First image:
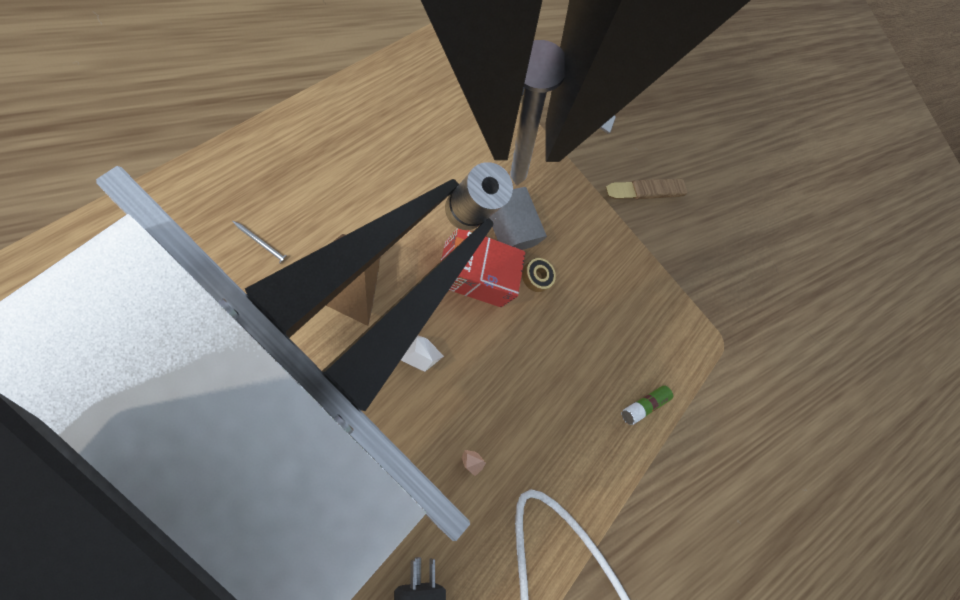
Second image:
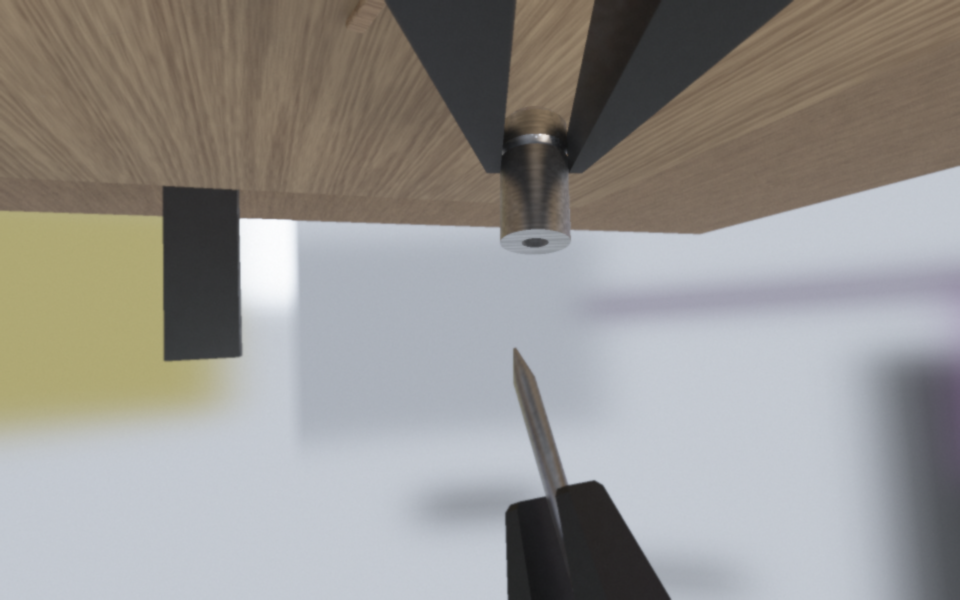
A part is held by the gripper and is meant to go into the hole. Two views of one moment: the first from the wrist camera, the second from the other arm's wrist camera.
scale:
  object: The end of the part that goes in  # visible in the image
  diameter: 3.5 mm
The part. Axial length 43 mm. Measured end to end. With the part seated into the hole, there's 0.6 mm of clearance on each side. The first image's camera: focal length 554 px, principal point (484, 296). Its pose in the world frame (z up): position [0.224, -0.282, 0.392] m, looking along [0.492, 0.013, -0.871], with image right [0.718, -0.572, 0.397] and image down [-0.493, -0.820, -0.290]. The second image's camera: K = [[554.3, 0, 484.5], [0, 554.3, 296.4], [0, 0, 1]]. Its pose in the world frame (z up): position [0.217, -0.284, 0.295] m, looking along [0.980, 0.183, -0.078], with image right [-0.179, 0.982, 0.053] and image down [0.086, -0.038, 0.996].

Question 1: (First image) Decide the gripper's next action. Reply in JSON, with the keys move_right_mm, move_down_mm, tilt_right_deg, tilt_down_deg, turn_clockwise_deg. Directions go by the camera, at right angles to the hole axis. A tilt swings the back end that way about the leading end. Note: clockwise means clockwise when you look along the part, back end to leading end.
{"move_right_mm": 0.5, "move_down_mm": -6.1, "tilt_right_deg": 17, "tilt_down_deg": 4, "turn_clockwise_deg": 0}
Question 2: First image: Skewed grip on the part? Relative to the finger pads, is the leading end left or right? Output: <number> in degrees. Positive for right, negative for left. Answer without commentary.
0
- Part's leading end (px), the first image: (516, 184)
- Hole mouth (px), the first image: (490, 185)
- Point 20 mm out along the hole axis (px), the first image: (520, 156)
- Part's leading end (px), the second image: (514, 348)
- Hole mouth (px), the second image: (535, 242)
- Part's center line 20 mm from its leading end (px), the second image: (553, 478)
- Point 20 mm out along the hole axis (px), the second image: (537, 358)
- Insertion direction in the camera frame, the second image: [0.00, -0.97, 0.26]
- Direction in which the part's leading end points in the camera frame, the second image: [-0.25, -0.88, 0.40]
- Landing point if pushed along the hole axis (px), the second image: (513, 232)
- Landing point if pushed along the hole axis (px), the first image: (488, 208)
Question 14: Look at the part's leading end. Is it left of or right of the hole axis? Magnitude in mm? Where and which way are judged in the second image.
Left, 3.6 mm
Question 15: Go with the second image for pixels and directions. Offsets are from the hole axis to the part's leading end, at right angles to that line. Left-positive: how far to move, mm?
-3.6 mm
